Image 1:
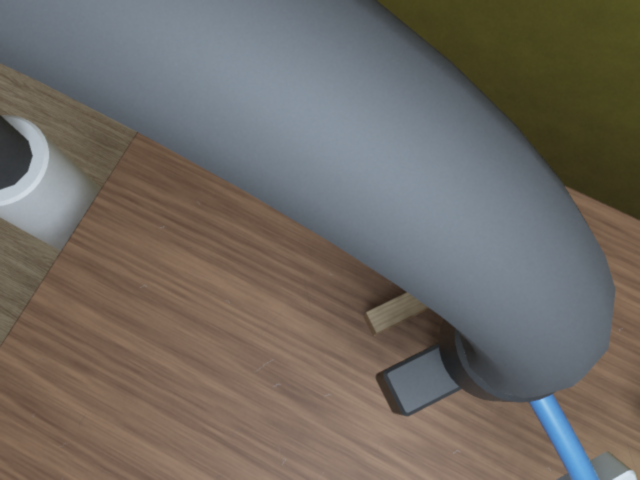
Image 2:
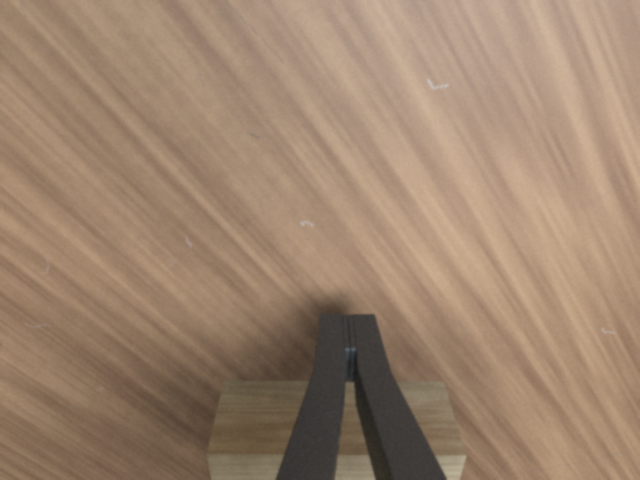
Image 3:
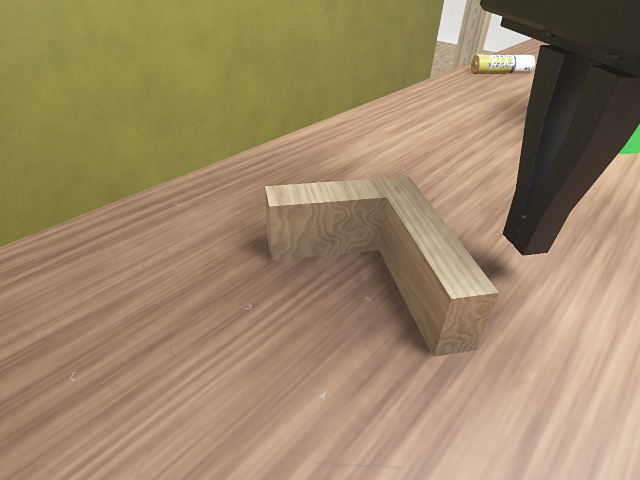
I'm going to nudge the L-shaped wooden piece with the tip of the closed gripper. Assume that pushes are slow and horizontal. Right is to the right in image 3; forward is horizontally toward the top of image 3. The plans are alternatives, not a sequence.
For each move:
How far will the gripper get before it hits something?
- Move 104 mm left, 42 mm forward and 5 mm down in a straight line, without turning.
About 45 mm
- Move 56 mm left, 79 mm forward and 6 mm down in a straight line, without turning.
All the way
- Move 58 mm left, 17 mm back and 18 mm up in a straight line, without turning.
About 39 mm
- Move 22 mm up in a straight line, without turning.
All the way
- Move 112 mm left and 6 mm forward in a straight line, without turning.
About 39 mm
